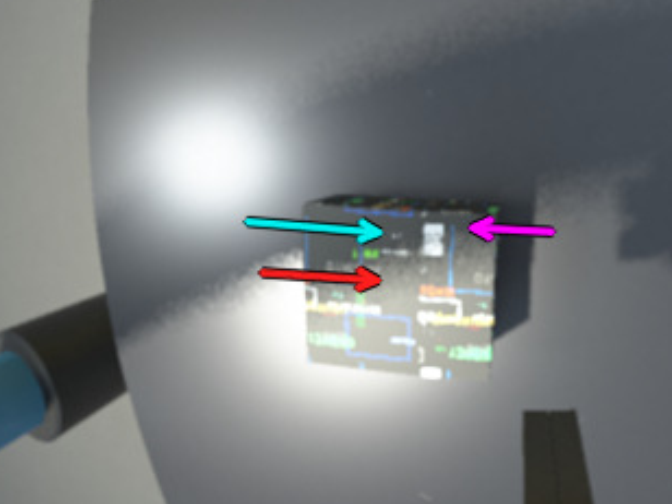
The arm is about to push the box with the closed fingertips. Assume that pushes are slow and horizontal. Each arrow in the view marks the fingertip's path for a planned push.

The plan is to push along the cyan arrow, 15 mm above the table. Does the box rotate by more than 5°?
Yes
